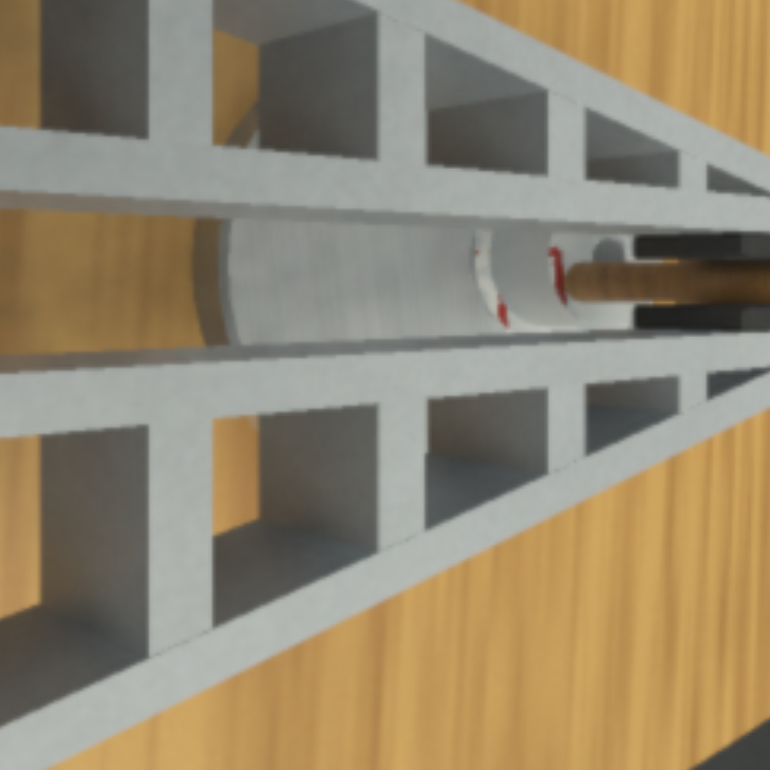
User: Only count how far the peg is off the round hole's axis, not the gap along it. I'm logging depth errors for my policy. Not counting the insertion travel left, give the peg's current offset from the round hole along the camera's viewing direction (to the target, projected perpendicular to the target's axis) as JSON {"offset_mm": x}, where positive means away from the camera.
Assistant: {"offset_mm": -5.6}
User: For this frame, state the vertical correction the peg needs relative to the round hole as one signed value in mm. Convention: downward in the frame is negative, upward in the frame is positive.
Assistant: +2.7 mm
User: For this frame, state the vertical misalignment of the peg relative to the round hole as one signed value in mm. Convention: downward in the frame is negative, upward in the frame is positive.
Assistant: -2.7 mm
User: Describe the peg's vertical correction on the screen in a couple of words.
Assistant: Move it up
